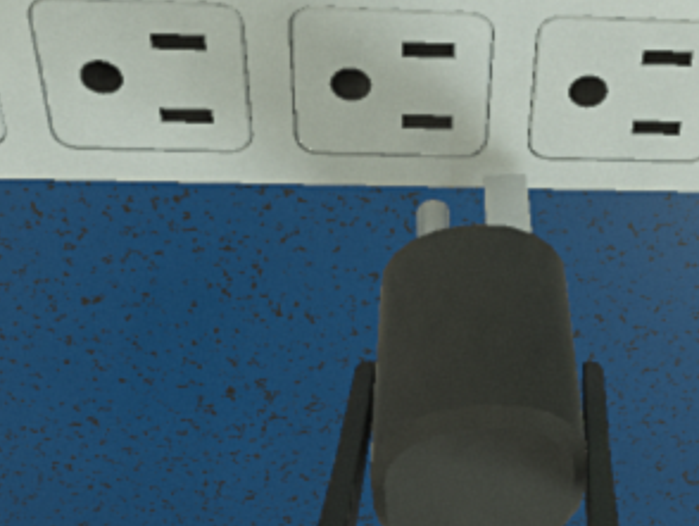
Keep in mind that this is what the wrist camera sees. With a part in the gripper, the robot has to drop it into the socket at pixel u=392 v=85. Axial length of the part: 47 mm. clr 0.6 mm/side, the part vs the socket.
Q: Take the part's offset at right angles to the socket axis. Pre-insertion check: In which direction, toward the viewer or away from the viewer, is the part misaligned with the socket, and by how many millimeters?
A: Away from the viewer, 21.5 mm

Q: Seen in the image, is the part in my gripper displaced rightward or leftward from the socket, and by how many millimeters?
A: Rightward, 13.0 mm

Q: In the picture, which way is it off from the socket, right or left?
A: right

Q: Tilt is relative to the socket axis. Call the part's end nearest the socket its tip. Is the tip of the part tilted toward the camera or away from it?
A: toward

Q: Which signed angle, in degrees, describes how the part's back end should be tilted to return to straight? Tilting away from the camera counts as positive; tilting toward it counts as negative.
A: -4°

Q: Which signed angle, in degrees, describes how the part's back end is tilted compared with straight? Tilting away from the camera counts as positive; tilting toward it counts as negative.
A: +4°

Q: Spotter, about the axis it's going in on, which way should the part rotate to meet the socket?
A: Clockwise

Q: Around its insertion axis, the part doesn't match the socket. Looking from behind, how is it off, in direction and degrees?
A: Counter-clockwise by 3°

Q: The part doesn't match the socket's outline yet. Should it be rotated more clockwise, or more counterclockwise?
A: It should be rotated more clockwise.

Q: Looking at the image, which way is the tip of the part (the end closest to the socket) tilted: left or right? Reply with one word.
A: left

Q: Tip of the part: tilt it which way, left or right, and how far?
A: 2° to the right

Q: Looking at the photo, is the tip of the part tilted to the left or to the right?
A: To the left.
